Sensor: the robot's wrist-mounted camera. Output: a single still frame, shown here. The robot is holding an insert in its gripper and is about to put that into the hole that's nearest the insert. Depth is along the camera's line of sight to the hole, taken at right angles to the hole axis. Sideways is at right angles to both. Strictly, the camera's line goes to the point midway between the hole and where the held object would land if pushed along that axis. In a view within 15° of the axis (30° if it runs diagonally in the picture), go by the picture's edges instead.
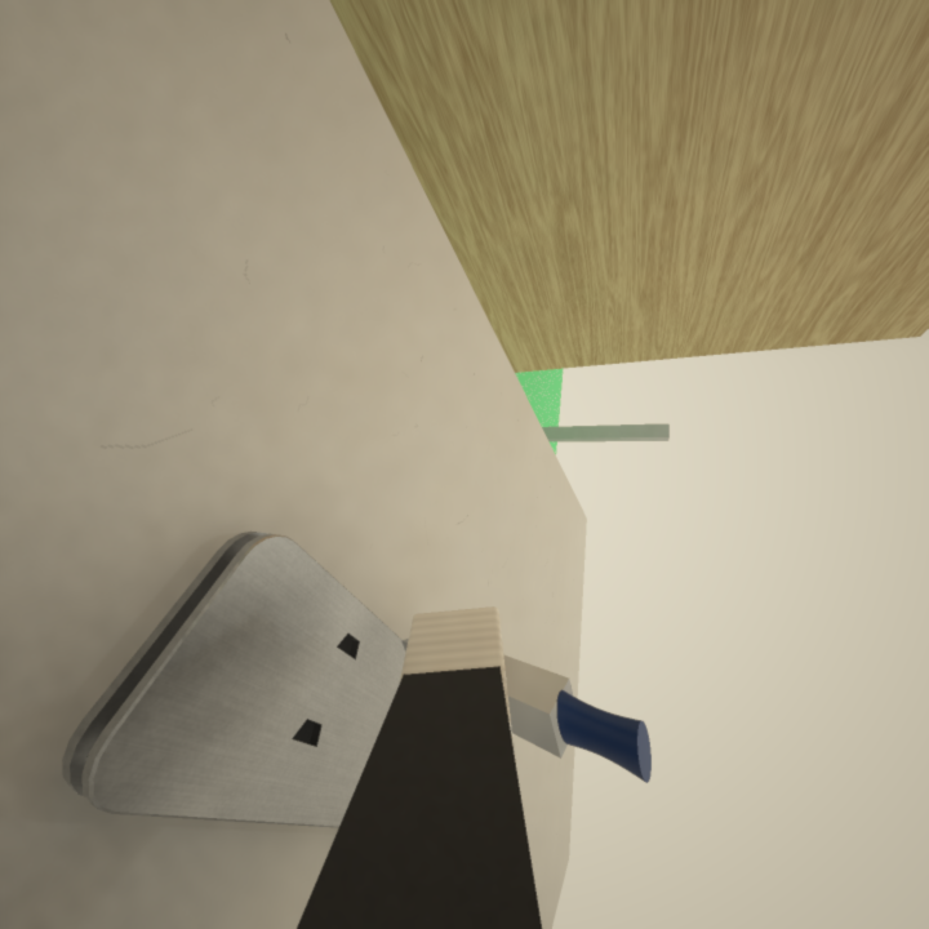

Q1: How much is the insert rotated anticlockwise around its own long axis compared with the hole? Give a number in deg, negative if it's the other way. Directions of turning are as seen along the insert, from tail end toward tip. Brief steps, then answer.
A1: Across its tip, its midline runs from (405, 654) to (414, 645)
Matched to the hole, that would run from (407, 655) to (413, 643)
So it's rolled about 27° clockwise
Answer: -27

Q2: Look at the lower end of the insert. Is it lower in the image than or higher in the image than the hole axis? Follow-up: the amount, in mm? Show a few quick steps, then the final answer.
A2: Tip at (410, 649), hole at (350, 645)
Gap along the axis ≈ 17.8 mm
Pushed straight in, it lands at (356, 635)
Its miss has a component of 10.6 px toward the top of the picture
Scale that way ≈ 4.07 px/mm
Offset = 10.6 / 4.07 = 2.6 mm
Answer: 2.6 mm higher

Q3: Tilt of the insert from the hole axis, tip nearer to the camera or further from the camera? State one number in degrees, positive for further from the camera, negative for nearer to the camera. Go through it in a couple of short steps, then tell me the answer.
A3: If it were straight, the insert would be seen about 62° from end-on
It's seen about 45° from end-on
Its tail end leans 62 - 45 = 17° nearer to the camera, so its tip points further from the camera
Answer: 17

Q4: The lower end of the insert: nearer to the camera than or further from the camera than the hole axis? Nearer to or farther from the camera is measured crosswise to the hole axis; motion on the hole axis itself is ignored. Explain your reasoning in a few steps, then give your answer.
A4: Tip at (410, 649), hole at (350, 645)
Gap along the axis ≈ 17.8 mm
Pushed straight in, it lands at (356, 635)
Its miss has a component of 2.6 px further from the camera
Scale that way ≈ 2.14 px/mm
Offset = 2.6 / 2.14 = 1.2 mm
Answer: Further

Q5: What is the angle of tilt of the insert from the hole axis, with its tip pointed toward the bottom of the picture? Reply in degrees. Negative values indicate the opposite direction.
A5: -6

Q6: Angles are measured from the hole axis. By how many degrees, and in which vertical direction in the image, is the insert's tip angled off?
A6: 6° up

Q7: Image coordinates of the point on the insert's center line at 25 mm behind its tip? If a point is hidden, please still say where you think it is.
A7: (485, 682)

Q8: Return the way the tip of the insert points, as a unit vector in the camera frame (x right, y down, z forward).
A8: [-0.75, 0.04, 0.66]

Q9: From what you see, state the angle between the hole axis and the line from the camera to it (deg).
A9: 54
